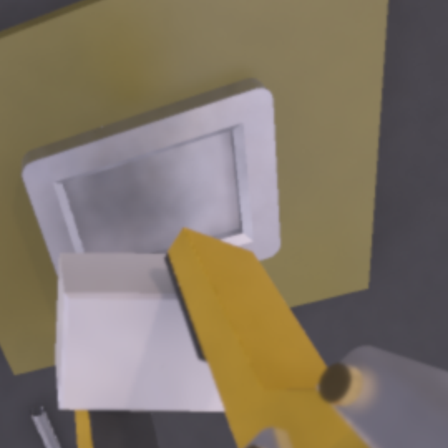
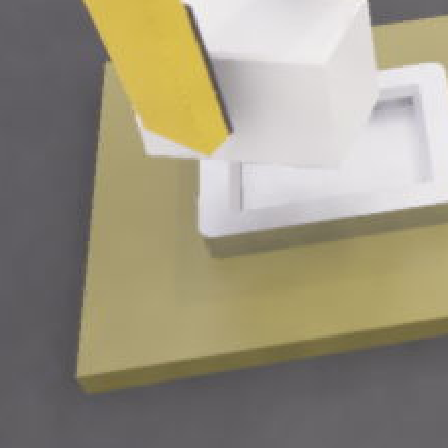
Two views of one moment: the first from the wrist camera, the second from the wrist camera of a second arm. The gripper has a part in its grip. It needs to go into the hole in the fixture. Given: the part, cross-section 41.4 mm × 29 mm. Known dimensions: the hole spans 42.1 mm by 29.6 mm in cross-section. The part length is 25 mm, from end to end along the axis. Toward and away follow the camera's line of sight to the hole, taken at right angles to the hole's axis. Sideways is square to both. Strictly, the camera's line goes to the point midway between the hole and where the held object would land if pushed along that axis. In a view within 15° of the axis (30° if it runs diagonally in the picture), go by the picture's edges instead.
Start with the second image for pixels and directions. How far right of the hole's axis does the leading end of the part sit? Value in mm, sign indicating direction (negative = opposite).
-11.9
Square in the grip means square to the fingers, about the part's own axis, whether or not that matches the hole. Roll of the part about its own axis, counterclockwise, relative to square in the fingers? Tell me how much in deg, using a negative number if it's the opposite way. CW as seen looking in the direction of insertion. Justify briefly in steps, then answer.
Across its leading end, its midline runs from (180, 122) to (356, 134)
Square in the fingers, that would run from (199, 105) to (340, 152)
So it's rolled about 21° counterclockwise
Answer: +21
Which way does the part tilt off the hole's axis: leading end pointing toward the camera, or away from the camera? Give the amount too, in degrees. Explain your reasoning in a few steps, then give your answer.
Leading end at (267, 128)
20 mm back along its center line: (250, 43)
If it were straight, that would be at (245, 56)
The difference has a component of 12.7 px away from the camera
At about 3.15 px/mm, that's 12.7 / 3.15 = 4.0 mm
Its back end leans asin(4.0 / 20) = 12° that way, so its leading end points toward the camera
Answer: Toward, 12°
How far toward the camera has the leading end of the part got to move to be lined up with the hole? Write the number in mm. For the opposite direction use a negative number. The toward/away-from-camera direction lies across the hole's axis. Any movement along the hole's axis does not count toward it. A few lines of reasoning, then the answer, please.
The second image: leading end at (267, 128), hole at (328, 144)
The first image: leading end at (139, 307), hole at (156, 213)
Let g be the gap along the axis, d the offset away from the second image's camera, and s the offset to the right in the second image
s ≈ -11.9 mm
In the second image it looks 6.3 mm out along the axis: 0.73 g + 0.68 d + 0.02 s = 6.3
In the first image it looks 20.1 mm out along the axis: 0.52 g - 0.85 d - 0.02 s = 20.1
Solving: g = 19.6 mm, d = -11.4 mm
Answer: -11.4
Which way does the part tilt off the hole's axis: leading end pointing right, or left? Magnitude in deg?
Left, 5°
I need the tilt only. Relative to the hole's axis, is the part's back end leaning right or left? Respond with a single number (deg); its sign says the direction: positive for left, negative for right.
-5
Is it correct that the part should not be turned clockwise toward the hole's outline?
Yes
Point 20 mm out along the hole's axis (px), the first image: (172, 255)
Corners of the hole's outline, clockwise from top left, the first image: (62, 187), (235, 133), (245, 237), (91, 279)
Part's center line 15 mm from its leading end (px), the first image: (150, 335)
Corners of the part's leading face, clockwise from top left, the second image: (204, 90), (374, 101), (337, 169), (153, 156)
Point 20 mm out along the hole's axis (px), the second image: (312, 80)
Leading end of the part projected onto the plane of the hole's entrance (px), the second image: (287, 191)
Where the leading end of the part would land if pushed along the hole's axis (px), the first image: (128, 263)
